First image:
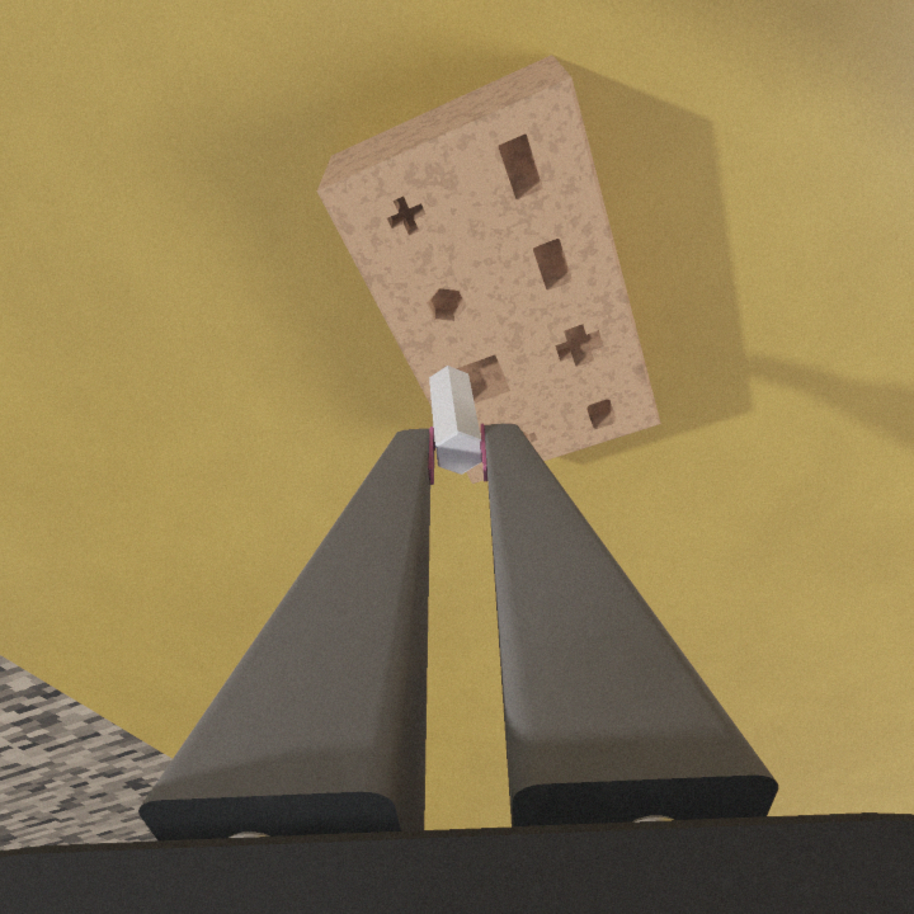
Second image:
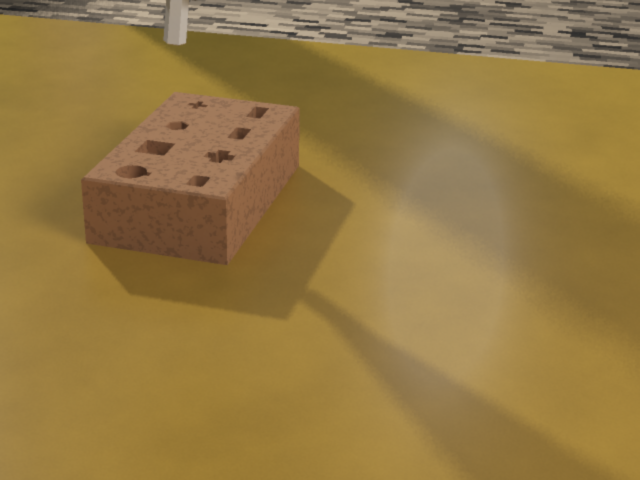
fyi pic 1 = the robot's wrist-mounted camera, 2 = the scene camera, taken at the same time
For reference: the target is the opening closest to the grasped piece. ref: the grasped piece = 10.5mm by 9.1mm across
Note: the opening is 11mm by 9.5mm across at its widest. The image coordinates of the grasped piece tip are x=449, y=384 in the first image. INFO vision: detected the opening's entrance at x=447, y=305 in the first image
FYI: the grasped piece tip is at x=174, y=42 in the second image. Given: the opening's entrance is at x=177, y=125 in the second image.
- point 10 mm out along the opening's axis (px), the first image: x=447, y=322
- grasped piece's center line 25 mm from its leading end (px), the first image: x=457, y=442
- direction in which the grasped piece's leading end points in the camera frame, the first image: [-0.08, -0.55, 0.83]
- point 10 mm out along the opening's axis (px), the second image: x=176, y=106
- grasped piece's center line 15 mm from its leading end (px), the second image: x=176, y=10
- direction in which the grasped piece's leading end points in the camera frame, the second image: [-0.11, 0.90, 0.41]
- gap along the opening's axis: 41.4 mm
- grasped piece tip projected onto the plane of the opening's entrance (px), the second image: x=177, y=125
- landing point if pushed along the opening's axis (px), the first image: x=446, y=303

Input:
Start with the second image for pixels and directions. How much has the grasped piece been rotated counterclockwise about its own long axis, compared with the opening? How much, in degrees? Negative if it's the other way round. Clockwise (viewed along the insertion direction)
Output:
-18

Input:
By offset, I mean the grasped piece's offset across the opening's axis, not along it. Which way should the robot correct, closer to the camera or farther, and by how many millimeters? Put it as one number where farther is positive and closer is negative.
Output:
-0.6 mm

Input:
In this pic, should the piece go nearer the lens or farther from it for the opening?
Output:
Nearer

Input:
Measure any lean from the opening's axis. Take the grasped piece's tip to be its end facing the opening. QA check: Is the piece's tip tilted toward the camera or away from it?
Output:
The tip is tilted 2° toward the camera.

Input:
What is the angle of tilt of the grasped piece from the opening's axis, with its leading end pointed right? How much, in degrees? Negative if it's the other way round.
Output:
-6

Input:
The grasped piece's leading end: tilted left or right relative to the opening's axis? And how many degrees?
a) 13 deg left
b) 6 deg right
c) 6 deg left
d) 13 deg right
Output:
c

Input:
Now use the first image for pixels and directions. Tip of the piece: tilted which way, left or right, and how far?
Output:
3° to the left

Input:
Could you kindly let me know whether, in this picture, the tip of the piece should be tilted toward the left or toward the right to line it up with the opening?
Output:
The tip should be tilted toward the right.
